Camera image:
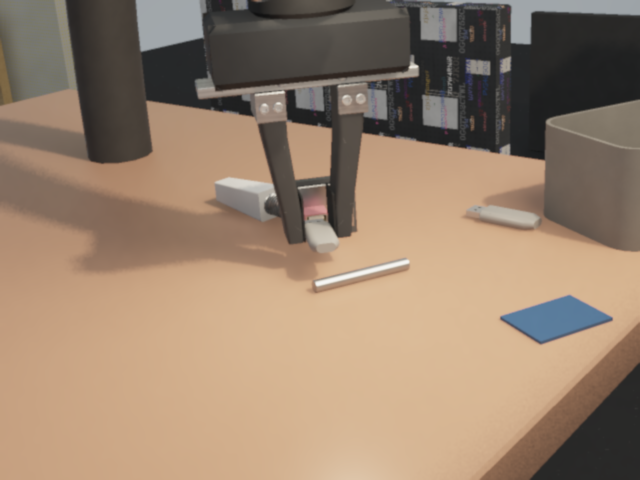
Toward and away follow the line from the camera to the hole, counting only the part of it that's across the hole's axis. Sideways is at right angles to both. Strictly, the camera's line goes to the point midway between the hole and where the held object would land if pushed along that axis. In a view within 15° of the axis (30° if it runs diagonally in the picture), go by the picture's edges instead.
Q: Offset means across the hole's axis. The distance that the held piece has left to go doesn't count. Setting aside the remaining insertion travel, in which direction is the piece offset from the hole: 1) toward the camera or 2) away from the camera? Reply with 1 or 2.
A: 1
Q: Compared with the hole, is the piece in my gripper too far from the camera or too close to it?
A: It's too close to the camera.
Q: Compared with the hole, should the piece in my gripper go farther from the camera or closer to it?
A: It should go farther from the camera.
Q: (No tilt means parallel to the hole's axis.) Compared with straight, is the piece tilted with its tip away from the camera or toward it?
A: It's tilted with its tip away from the camera.
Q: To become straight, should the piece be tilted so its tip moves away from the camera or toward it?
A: It should be tilted so its tip moves toward the camera.
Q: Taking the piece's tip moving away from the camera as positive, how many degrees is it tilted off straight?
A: 3.6°
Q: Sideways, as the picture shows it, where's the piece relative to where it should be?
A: Too far left
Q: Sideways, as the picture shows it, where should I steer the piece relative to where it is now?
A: Further right
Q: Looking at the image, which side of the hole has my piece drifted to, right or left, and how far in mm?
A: Left, 2.7 mm
